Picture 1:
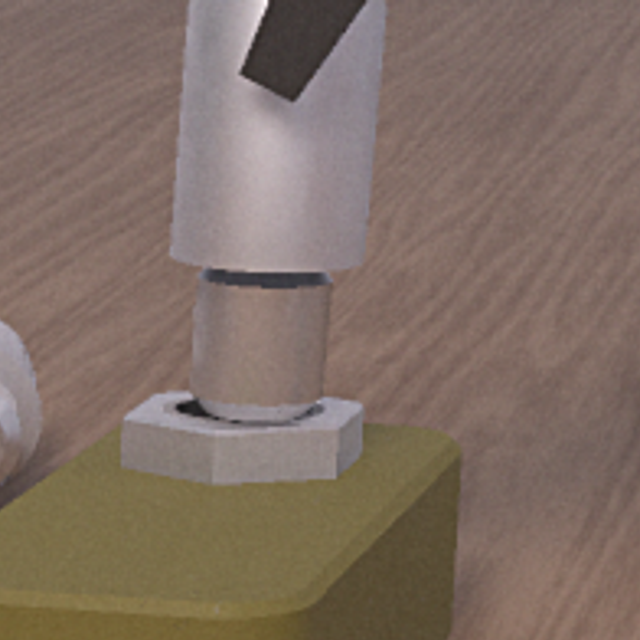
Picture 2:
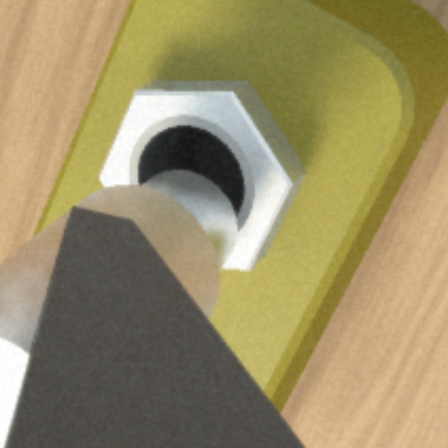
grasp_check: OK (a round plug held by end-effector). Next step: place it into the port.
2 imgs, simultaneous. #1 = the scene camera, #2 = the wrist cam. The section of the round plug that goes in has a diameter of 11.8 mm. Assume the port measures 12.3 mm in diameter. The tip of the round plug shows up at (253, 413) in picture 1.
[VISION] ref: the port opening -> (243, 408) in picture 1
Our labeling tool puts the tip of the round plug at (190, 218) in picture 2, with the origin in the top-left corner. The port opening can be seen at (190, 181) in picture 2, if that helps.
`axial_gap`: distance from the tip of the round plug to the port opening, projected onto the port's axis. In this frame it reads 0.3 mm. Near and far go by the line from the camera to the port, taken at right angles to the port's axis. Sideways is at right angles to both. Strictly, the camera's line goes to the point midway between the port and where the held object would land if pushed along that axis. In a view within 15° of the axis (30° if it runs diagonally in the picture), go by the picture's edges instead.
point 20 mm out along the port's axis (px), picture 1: (252, 187)
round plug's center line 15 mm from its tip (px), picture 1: (267, 246)
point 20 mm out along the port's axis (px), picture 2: (105, 245)
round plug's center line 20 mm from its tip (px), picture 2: (112, 290)
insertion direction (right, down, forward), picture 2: [0.44, -0.22, 0.87]
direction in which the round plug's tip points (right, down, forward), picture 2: [0.40, -0.23, 0.88]
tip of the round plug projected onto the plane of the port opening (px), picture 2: (191, 217)
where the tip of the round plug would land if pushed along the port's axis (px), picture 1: (253, 416)
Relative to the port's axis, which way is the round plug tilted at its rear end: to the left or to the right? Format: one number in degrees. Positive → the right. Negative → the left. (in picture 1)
2
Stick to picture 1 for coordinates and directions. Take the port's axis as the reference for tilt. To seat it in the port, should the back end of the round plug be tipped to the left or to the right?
left
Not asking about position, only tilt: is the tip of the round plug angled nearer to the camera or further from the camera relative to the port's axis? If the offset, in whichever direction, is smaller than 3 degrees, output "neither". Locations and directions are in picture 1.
neither
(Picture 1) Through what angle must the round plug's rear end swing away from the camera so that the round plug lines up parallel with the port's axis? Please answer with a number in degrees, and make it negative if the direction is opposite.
0
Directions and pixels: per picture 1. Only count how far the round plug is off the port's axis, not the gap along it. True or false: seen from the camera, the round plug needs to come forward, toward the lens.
False
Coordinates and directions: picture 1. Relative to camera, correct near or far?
Far
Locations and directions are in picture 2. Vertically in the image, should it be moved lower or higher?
Higher
